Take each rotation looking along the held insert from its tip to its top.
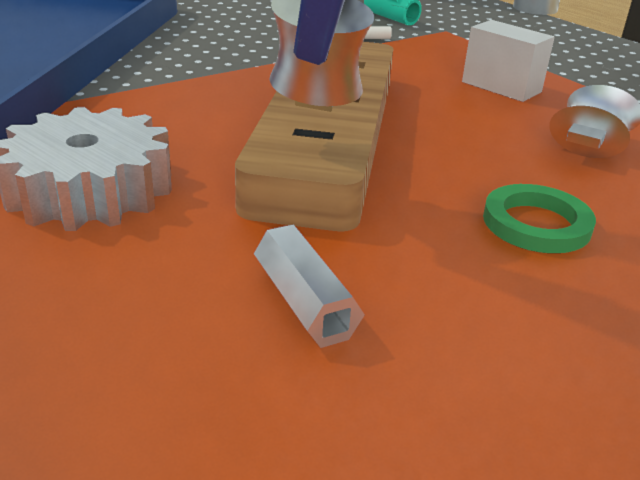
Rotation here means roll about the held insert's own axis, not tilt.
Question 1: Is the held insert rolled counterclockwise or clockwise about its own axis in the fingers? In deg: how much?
4.1° clockwise
